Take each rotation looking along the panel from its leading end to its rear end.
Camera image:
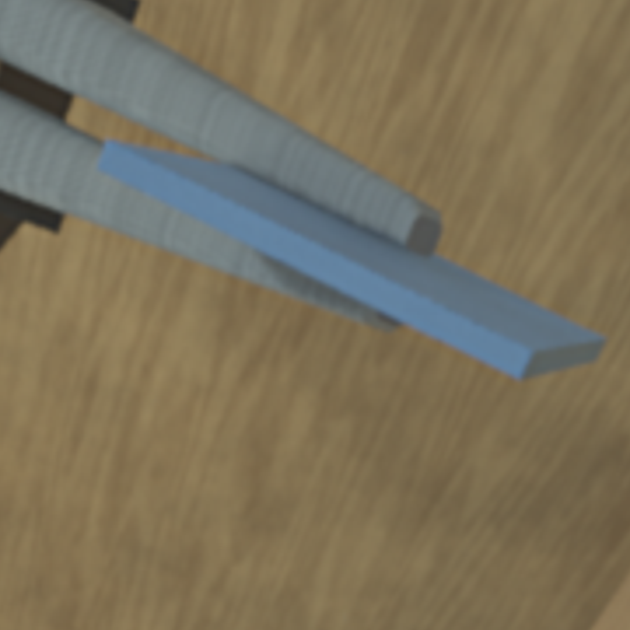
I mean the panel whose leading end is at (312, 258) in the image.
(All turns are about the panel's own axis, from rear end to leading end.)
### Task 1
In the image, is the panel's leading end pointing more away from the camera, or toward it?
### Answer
Toward
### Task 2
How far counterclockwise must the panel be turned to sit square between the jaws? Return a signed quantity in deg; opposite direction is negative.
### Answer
2
